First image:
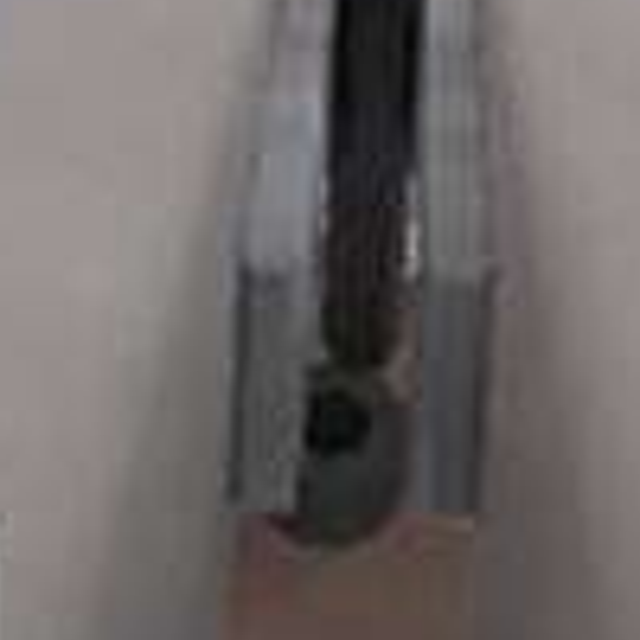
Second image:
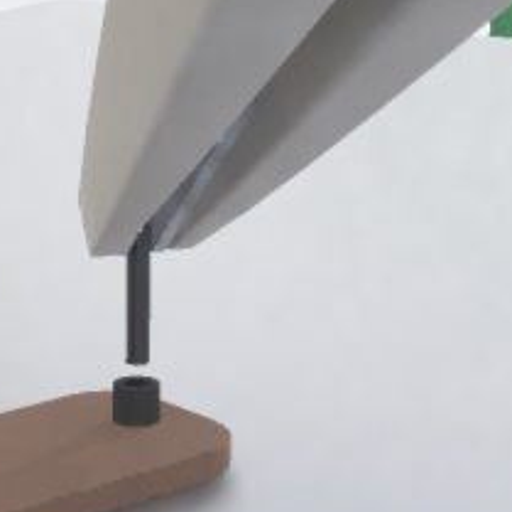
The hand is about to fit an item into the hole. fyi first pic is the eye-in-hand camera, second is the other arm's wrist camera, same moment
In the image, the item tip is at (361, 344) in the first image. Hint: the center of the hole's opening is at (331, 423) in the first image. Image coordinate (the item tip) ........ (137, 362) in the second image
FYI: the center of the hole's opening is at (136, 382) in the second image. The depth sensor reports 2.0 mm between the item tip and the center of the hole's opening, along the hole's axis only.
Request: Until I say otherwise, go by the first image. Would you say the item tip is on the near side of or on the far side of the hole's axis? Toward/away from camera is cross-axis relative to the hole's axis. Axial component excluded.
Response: Far side

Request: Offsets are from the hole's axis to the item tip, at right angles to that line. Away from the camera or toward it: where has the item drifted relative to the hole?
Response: Away from it

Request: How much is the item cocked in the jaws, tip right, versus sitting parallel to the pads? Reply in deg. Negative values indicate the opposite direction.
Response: 0
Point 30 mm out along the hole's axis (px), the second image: (138, 180)
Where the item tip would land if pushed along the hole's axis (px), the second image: (137, 375)

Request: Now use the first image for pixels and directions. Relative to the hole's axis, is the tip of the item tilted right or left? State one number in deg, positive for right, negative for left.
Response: 0
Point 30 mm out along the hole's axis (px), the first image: (346, 40)

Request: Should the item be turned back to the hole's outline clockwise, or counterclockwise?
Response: counterclockwise
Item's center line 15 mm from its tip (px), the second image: (138, 264)
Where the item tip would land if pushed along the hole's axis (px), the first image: (360, 367)

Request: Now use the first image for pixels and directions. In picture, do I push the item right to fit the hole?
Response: No
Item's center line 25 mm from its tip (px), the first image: (377, 25)
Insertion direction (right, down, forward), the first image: [0.00, 0.63, 0.77]
